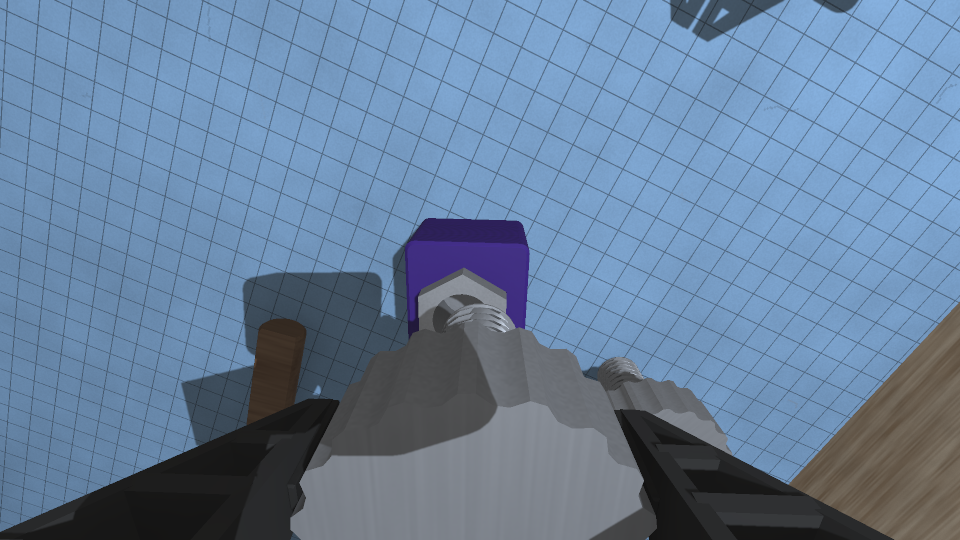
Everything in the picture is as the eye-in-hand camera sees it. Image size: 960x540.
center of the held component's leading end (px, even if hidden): (479,336)
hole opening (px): (462,321)
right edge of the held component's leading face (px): (514,340)
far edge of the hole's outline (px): (459,347)
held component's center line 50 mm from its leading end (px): (474,502)
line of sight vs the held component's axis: 29 degrees
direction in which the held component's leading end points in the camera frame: [0.01, -0.34, 0.94]
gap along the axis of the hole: 35.2 mm
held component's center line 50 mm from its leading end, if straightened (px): (466,501)
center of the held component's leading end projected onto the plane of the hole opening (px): (483,285)
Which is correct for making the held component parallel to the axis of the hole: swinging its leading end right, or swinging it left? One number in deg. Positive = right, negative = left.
+1
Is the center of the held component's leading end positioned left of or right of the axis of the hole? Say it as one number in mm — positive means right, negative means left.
+5.6
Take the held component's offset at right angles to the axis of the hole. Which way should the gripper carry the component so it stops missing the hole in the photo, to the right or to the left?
It should carry it to the left.
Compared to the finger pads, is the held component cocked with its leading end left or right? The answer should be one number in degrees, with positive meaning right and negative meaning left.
0
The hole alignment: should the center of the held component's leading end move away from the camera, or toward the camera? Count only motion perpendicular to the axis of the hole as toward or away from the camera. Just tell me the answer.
away
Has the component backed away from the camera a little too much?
No
